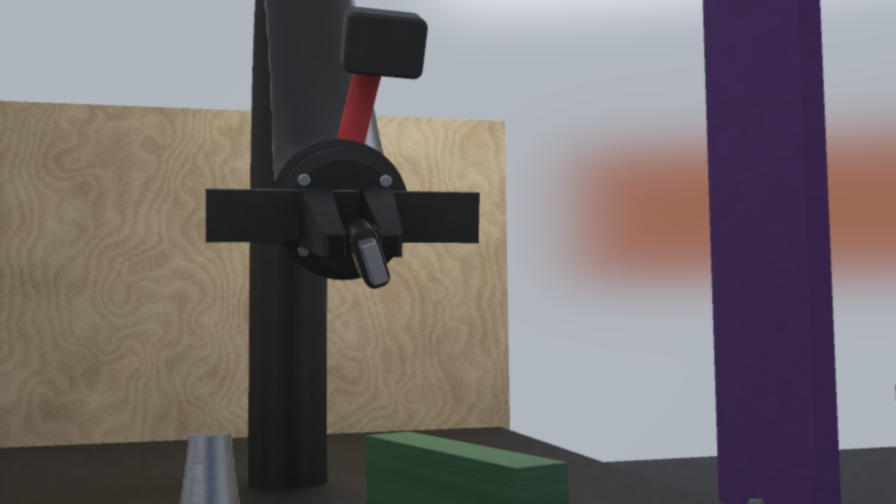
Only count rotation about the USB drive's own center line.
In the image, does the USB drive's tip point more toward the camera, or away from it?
Toward
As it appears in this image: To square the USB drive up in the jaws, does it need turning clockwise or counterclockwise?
Clockwise
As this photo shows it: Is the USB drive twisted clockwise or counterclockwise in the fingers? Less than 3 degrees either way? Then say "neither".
Counterclockwise
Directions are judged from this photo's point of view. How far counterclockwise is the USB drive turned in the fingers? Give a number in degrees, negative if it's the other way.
18.9
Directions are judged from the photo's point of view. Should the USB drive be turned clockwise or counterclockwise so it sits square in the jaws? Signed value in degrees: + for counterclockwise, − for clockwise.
-18.9
